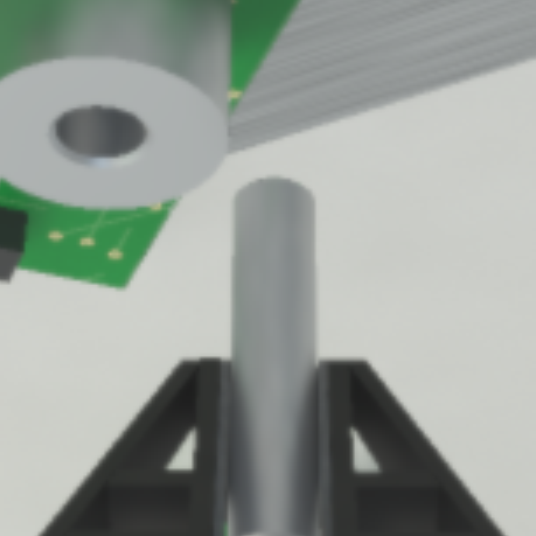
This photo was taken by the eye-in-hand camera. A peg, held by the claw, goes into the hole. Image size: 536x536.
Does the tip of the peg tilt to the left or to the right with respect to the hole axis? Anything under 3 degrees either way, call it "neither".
neither

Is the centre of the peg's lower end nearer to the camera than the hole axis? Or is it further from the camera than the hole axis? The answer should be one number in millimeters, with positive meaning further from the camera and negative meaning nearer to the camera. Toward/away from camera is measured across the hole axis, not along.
3

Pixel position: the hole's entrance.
(100, 137)

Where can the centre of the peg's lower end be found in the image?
(274, 197)

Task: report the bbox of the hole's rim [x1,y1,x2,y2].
[55, 109, 145, 163]

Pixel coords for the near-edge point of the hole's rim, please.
(99, 110)

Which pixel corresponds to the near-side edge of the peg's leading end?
(276, 177)

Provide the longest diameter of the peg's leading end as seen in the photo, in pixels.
71

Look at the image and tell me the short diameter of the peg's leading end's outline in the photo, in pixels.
40

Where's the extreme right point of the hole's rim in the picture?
(146, 139)

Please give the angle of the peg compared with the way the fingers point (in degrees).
23

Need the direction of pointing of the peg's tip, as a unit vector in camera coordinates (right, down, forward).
[0.00, -0.81, 0.58]

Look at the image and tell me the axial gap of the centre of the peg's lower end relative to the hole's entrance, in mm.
3

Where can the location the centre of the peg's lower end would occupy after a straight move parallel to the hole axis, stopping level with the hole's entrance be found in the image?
(274, 166)

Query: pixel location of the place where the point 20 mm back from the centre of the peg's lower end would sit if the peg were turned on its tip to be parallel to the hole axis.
(272, 405)

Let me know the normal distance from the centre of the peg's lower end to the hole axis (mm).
15
